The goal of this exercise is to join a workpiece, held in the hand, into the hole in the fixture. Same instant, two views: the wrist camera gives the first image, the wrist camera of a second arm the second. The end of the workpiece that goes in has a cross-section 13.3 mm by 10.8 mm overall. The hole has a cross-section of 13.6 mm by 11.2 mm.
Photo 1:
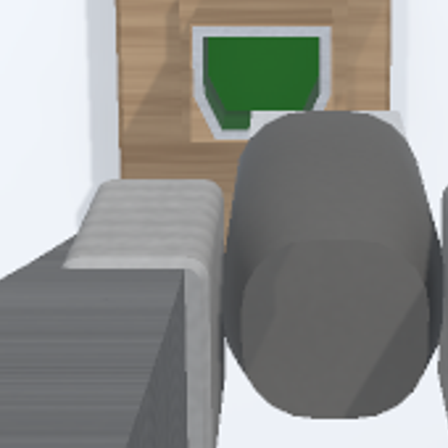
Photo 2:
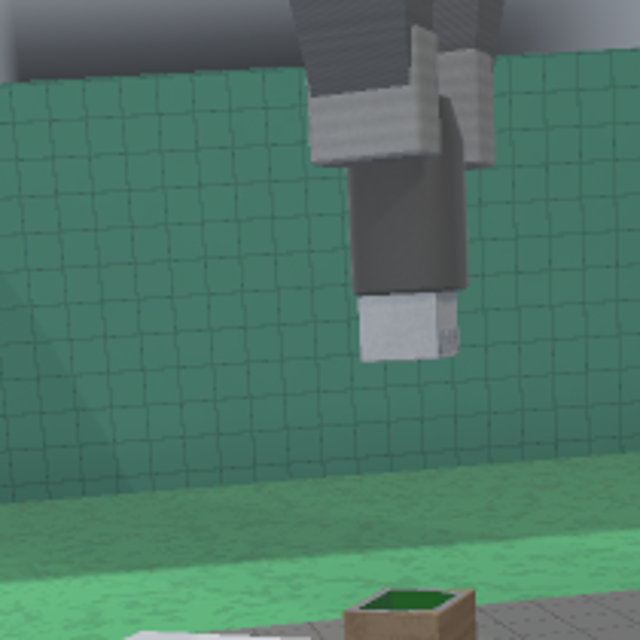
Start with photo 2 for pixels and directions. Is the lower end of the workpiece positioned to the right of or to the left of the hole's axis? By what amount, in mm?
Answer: 2.2 mm right
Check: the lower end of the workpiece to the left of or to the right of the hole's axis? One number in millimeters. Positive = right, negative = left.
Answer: 2.2
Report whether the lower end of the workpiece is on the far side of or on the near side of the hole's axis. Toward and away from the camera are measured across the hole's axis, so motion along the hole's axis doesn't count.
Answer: Far side
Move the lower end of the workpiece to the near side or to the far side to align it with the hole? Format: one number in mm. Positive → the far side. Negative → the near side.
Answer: -6.2
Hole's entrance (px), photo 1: (262, 83)
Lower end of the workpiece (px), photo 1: (325, 166)
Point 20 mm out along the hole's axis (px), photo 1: (257, 127)
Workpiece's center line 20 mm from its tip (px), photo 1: (329, 244)
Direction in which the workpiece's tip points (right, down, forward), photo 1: [0.00, -0.22, 0.98]
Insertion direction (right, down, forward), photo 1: [0.00, -0.20, 0.98]
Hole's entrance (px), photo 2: (410, 600)
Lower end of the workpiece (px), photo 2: (412, 358)
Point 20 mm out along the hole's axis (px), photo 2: (403, 464)
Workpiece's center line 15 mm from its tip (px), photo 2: (408, 253)
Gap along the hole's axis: 34.7 mm
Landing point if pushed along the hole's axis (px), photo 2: (424, 591)
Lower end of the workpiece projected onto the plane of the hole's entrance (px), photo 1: (318, 81)
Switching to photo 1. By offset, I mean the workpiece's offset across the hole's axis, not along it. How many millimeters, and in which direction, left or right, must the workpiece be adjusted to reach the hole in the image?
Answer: 6.6 mm, left
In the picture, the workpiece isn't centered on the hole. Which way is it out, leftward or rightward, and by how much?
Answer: Rightward, 6.6 mm
